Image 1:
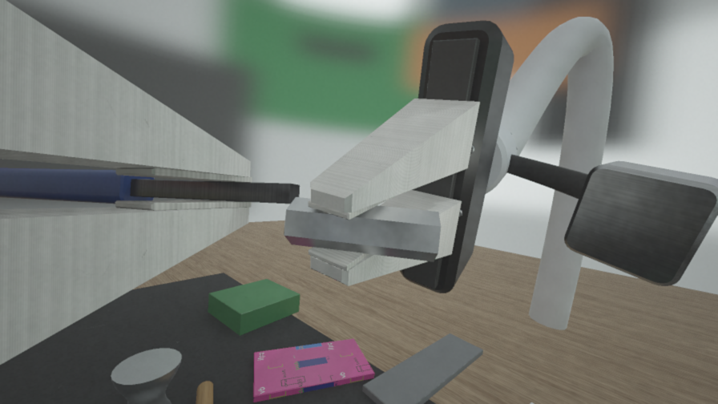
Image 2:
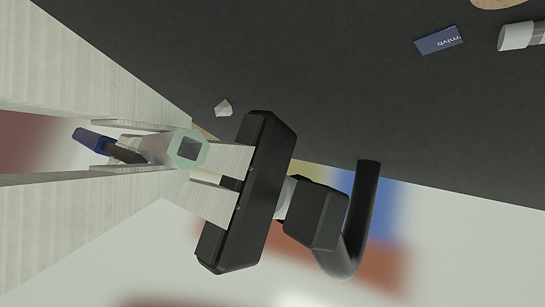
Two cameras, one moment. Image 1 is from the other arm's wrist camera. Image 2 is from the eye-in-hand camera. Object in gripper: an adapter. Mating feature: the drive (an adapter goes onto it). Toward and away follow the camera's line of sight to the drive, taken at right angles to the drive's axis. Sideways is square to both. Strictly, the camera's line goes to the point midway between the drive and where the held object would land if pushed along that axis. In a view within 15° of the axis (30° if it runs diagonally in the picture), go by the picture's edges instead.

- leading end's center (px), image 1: (292, 220)
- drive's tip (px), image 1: (294, 194)
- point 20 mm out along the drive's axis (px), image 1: (355, 196)
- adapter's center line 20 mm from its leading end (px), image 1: (357, 228)
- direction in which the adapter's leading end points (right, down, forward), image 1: [-0.99, -0.10, 0.10]
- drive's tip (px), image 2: (140, 161)
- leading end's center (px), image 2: (154, 147)
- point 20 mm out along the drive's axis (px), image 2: (157, 169)
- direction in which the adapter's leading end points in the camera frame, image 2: [-0.70, -0.02, 0.72]
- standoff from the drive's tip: 1.1 mm
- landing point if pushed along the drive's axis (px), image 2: (153, 147)
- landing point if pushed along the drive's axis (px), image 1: (289, 220)

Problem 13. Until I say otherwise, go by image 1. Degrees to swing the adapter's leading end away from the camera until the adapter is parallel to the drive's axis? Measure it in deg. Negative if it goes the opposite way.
8

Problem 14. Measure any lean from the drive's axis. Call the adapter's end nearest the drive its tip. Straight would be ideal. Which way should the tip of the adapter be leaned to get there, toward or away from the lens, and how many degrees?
Away from the lens, 8°

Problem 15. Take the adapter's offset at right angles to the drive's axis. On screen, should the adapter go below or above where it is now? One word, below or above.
above

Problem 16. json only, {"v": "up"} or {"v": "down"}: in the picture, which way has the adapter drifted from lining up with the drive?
{"v": "down"}

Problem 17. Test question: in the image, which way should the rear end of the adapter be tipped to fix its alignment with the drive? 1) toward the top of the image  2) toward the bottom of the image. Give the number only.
1

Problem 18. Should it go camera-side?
No.

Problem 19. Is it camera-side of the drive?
Yes.
